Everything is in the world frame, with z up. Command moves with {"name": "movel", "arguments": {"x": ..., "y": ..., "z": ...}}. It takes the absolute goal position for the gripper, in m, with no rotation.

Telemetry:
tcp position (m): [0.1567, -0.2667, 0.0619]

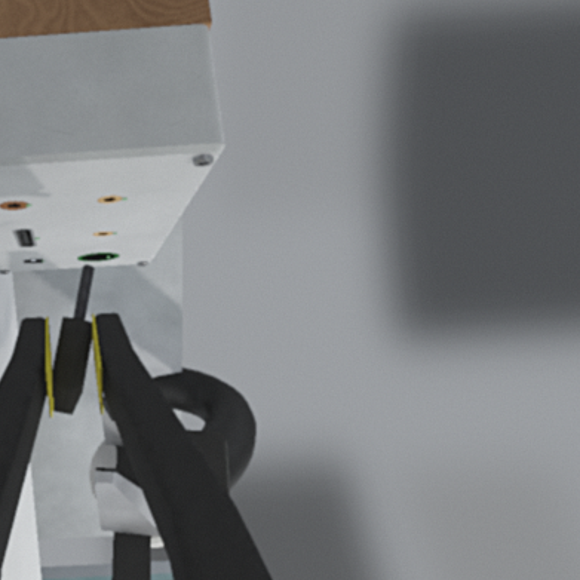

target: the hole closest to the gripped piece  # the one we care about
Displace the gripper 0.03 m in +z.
{"name": "movel", "arguments": {"x": 0.1567, "y": -0.2667, "z": 0.0919}}
